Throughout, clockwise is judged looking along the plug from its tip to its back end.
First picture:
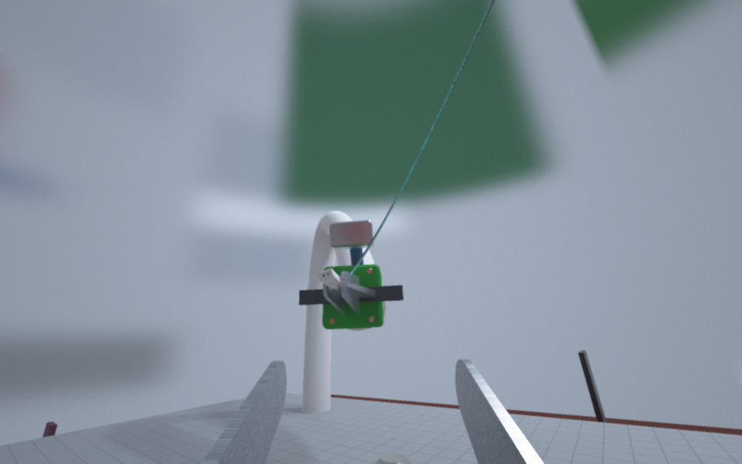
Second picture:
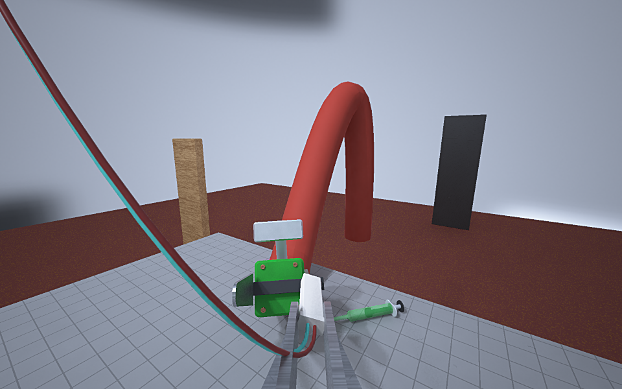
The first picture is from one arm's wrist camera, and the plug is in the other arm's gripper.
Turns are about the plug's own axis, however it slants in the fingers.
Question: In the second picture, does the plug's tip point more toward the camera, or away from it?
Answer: Away
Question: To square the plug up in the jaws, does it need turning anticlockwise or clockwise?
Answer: Clockwise
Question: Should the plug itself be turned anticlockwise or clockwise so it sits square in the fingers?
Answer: Clockwise
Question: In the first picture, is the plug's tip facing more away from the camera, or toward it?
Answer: Toward
